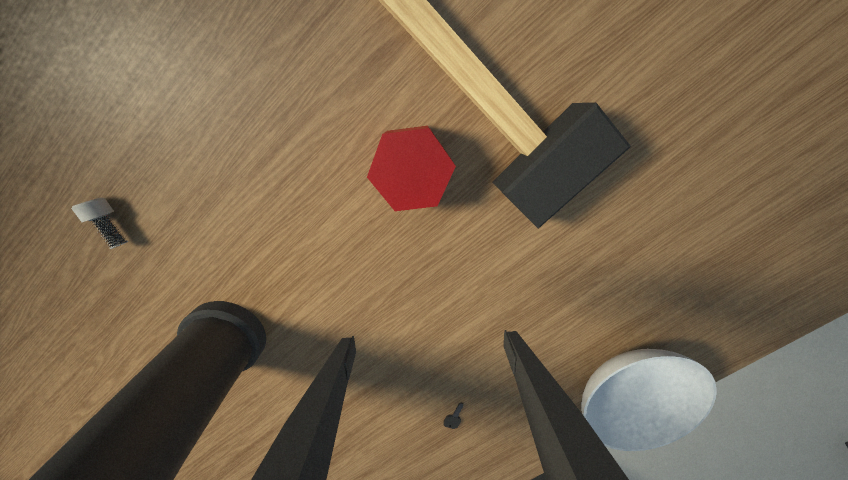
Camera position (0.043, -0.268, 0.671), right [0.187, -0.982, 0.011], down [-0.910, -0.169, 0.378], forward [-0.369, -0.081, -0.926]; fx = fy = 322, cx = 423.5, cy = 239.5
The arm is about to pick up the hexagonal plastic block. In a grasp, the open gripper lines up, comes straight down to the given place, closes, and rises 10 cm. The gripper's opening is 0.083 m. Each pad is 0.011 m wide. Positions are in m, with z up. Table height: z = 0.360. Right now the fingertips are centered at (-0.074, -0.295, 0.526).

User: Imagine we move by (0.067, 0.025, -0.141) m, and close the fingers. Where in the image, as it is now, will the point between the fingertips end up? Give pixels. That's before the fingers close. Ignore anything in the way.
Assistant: (412, 168)

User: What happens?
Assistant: It's held firmly, and lifts cleanly.

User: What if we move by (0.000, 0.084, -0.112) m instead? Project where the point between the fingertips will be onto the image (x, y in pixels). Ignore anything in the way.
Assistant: (329, 239)

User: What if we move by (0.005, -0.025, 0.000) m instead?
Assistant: (474, 340)

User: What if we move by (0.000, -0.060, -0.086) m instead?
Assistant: (498, 281)

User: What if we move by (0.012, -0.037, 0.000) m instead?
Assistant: (499, 333)
